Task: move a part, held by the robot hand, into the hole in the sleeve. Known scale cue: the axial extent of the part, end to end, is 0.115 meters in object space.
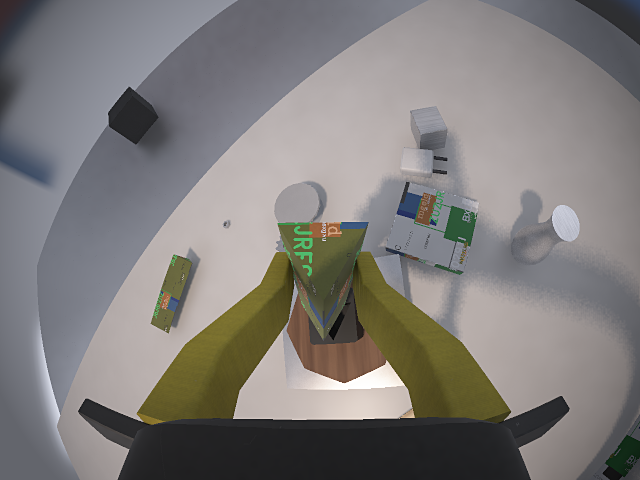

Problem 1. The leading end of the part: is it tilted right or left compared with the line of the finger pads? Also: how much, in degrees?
0°
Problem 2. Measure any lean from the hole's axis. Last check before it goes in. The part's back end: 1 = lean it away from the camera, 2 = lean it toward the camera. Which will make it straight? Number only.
1
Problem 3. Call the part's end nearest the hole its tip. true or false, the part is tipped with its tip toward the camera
false
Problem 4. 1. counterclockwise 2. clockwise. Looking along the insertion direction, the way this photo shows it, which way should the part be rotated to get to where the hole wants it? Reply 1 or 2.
1
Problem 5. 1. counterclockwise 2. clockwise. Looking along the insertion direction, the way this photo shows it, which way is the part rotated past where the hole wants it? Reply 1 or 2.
2
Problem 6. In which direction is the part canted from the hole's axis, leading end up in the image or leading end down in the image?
down
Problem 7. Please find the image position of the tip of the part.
(323, 316)
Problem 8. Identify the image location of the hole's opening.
(331, 316)
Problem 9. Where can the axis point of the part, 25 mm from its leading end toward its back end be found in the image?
(323, 308)
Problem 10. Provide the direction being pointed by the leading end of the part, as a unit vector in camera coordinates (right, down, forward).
[0.01, 0.48, 0.88]
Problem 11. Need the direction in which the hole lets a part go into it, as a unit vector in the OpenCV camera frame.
[0.30, 0.26, 0.92]
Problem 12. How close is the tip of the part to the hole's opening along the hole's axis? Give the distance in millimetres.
Hard to tell from this far: roughly 0 to 20 mm. A closer look would help.
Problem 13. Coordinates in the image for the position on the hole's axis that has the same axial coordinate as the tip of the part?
(325, 317)
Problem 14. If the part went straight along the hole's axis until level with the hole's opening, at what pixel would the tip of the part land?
(329, 315)
